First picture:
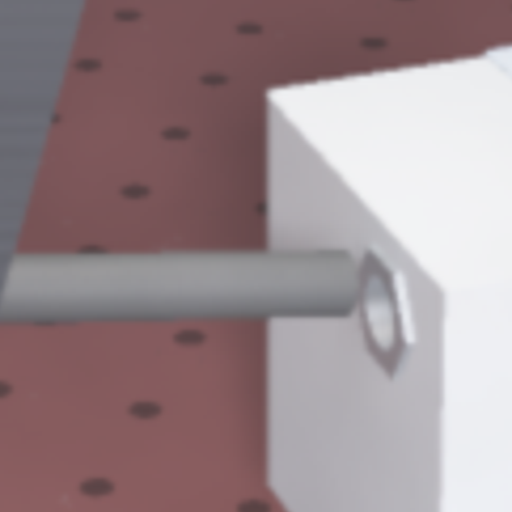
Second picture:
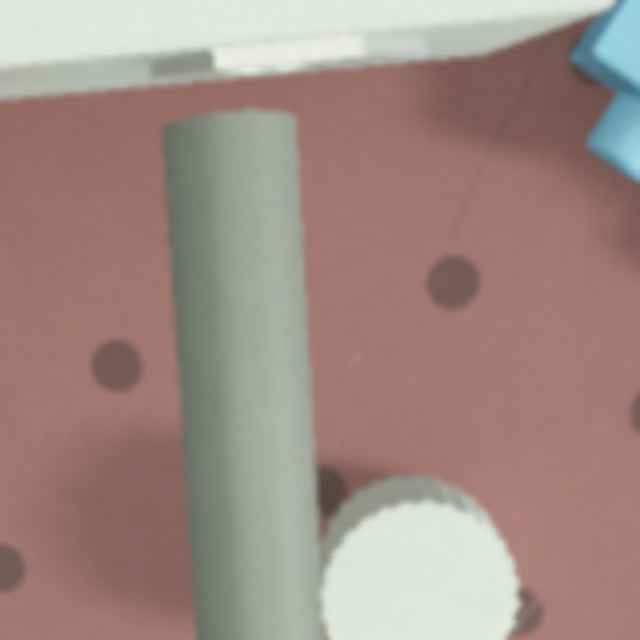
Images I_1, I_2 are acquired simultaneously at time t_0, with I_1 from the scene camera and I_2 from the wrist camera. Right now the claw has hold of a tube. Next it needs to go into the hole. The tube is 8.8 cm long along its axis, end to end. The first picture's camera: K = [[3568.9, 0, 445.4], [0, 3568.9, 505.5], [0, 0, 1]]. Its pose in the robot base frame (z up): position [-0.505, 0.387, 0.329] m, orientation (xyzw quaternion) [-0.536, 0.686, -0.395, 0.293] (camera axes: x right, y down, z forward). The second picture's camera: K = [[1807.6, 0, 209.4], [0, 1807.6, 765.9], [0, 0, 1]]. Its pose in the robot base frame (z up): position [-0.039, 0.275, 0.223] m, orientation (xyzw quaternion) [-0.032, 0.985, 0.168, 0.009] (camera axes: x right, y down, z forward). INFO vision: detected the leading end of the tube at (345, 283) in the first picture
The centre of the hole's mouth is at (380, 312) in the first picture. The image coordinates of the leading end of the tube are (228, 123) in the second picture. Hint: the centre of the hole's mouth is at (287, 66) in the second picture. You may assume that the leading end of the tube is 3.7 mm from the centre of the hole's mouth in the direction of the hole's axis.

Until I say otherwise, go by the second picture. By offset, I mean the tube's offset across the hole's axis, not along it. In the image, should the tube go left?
No

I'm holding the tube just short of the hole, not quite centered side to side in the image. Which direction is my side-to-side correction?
Rightward.

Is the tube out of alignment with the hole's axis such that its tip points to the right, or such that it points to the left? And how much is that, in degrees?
1° right

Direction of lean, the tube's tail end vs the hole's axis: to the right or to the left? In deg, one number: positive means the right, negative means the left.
-1

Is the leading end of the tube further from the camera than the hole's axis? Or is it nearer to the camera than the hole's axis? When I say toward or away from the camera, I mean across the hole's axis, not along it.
Nearer

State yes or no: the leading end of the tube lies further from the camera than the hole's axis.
No

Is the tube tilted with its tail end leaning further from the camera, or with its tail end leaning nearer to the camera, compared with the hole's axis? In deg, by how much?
9° nearer

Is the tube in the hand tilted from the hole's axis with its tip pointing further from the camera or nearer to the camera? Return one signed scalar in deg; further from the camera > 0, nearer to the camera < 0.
9
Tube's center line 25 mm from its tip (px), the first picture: (191, 286)
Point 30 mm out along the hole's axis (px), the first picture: (193, 346)
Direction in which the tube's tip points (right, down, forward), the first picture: [0.91, -0.04, 0.41]
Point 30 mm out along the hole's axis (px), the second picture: (314, 459)
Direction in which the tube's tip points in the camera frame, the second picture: [-0.07, -0.98, -0.18]
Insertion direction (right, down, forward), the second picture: [-0.09, -0.94, -0.33]
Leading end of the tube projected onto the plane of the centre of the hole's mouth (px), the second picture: (223, 70)
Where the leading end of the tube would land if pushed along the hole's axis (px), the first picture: (368, 279)
